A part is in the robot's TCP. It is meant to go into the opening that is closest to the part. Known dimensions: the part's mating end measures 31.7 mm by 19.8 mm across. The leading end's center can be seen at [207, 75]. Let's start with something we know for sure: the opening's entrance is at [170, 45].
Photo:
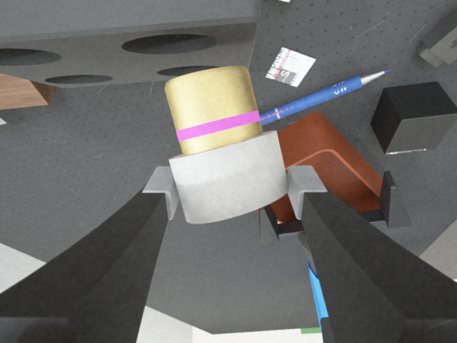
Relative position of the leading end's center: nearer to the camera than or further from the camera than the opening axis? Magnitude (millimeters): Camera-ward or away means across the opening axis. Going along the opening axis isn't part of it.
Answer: 5 mm nearer
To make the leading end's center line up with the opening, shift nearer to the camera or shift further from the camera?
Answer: Further
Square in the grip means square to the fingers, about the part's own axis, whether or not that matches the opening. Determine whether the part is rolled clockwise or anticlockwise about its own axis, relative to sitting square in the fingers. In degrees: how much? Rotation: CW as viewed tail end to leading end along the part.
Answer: 28° clockwise
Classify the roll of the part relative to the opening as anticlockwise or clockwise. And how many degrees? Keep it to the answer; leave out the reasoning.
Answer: 28° clockwise
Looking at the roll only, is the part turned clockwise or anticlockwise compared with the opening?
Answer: Clockwise
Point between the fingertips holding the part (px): [234, 178]
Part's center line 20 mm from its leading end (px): [221, 132]
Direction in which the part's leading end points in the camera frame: [-0.25, -0.96, -0.15]
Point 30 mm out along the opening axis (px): [178, 130]
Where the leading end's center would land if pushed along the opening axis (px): [204, 39]
